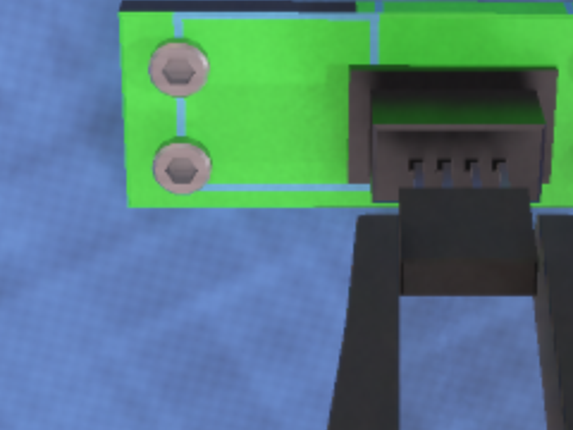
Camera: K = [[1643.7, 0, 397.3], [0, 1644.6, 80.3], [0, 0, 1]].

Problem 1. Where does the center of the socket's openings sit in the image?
[458, 165]
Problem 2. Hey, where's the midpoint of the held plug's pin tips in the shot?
[460, 166]
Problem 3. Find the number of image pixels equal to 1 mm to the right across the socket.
11.0
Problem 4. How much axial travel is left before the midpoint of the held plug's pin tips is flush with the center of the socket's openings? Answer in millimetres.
0 mm
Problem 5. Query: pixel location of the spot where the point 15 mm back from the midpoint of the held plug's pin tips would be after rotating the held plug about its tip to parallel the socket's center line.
[475, 250]
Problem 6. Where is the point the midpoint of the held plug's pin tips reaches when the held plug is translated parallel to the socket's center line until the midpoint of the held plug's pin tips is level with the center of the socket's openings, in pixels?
[460, 164]
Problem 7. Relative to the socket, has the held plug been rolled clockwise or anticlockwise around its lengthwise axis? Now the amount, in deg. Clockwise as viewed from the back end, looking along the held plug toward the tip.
anticlockwise, 1.5°
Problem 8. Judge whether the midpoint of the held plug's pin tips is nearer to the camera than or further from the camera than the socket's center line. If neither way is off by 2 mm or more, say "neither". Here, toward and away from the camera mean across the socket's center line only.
neither
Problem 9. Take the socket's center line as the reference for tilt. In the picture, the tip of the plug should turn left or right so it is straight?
left
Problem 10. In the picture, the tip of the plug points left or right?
right
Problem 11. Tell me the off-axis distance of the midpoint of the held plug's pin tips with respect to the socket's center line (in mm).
0 mm
